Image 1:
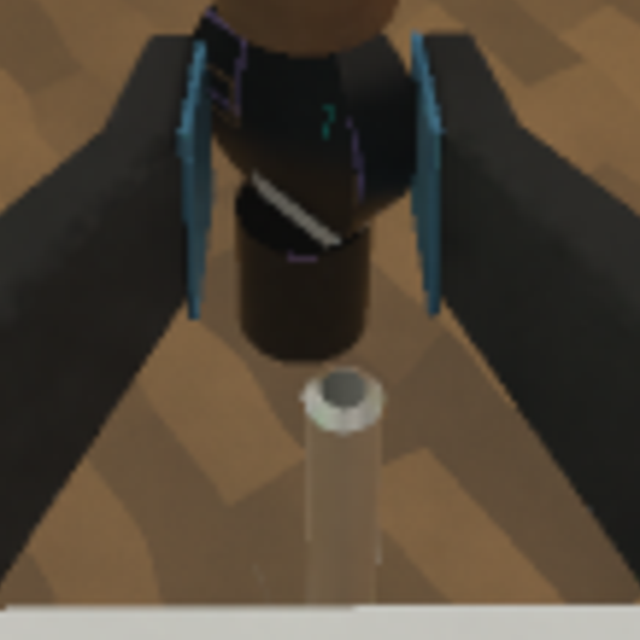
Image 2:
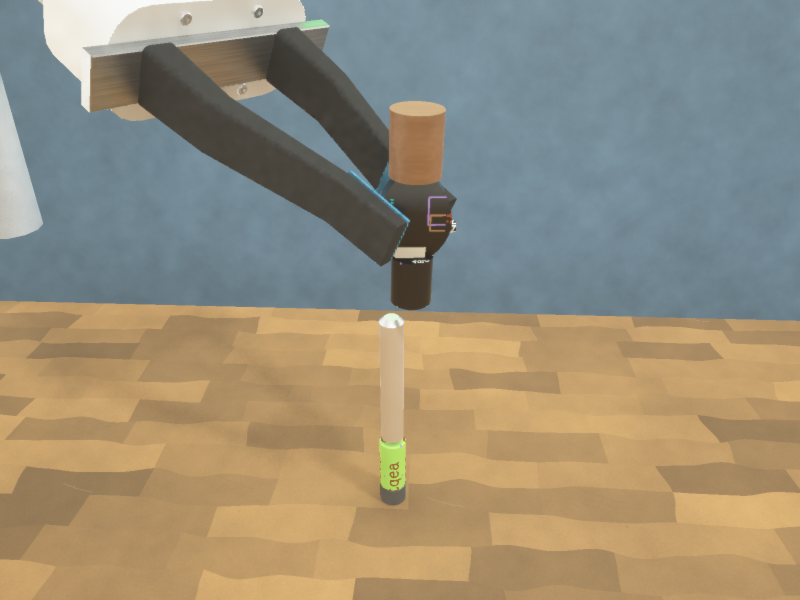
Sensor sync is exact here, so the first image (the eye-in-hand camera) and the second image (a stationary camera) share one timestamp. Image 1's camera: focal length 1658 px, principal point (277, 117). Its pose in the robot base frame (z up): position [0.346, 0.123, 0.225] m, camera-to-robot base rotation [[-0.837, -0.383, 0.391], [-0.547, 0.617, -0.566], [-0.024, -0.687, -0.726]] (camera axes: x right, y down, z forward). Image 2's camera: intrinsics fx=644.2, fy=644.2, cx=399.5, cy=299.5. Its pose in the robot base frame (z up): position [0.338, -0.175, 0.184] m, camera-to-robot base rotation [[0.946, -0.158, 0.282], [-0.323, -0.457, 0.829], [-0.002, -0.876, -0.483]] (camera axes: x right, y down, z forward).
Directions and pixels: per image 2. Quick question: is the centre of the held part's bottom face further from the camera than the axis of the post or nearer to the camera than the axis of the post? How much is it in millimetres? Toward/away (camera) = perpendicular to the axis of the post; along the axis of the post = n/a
Further, 0.2 mm

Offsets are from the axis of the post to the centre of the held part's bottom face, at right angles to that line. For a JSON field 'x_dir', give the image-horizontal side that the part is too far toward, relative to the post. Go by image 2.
right

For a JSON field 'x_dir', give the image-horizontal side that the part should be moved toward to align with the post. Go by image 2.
left

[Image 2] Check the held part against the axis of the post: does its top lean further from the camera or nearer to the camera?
Nearer

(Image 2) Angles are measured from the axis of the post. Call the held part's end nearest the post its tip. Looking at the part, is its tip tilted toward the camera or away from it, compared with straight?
away
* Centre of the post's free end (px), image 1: (343, 389)
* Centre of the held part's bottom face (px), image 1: (302, 314)
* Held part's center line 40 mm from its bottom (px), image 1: (305, 65)
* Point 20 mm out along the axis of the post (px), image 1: (344, 287)
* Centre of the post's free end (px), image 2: (391, 317)
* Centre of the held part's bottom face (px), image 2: (410, 299)
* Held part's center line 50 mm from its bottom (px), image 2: (415, 173)
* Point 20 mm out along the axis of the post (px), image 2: (390, 270)
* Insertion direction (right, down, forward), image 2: [0.00, 0.88, 0.48]
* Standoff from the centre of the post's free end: 7.4 mm
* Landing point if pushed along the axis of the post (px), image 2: (410, 316)
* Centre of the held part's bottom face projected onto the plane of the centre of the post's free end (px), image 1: (303, 351)

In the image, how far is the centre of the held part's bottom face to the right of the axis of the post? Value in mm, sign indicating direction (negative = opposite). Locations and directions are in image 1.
-4.8

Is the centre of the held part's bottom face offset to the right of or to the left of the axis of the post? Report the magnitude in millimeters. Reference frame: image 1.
Left, 4.8 mm

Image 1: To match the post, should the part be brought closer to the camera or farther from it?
Closer

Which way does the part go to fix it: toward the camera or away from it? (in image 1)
Toward the camera, 5.6 mm.
